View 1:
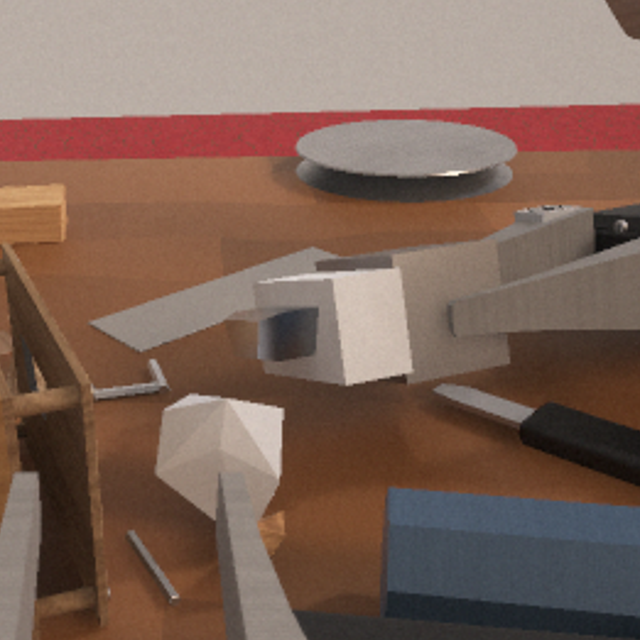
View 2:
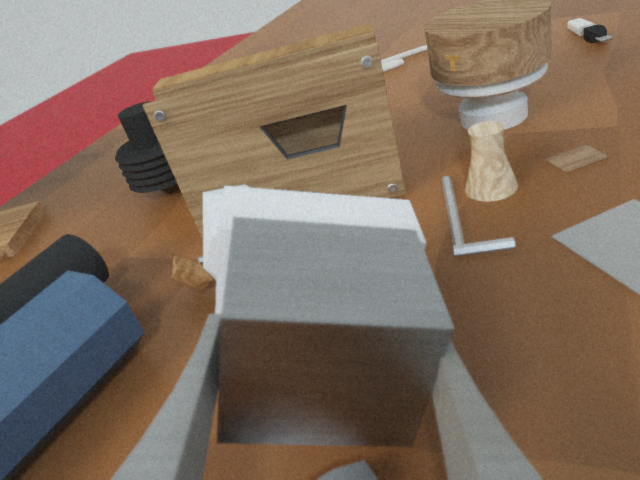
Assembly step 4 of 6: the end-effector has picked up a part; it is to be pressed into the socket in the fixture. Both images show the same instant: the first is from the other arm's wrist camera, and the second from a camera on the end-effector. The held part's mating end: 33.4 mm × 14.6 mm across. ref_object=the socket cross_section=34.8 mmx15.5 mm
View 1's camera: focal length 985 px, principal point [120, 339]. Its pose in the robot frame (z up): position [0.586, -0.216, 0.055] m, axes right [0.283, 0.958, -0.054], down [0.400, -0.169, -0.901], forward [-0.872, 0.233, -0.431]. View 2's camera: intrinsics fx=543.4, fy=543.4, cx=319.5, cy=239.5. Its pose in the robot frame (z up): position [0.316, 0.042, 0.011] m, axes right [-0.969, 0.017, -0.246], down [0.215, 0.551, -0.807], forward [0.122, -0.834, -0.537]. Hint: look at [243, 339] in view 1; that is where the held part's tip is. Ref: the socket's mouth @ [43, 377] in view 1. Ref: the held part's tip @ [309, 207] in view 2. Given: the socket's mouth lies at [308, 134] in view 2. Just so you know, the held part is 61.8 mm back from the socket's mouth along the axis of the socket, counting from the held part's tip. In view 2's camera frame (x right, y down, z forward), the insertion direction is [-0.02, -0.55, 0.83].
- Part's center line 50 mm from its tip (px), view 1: [387, 313]
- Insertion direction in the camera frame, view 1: [-0.96, 0.17, -0.23]
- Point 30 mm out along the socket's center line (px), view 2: [307, 166]
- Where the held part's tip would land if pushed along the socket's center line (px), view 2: [309, 133]
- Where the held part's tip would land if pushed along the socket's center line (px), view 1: [42, 375]

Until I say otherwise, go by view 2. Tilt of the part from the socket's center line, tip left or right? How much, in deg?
Left, 3 degrees

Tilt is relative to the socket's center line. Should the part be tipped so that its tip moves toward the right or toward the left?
Its tip should move toward the right.

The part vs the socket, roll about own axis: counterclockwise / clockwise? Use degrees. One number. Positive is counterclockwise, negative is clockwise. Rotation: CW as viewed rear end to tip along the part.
-21

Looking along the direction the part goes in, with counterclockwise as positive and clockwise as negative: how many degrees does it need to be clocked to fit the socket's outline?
21°

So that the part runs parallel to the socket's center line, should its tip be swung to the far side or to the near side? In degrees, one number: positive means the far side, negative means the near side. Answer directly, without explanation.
1

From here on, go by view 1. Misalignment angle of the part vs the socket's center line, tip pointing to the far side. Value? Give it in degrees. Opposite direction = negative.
-3

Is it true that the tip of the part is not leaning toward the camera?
No
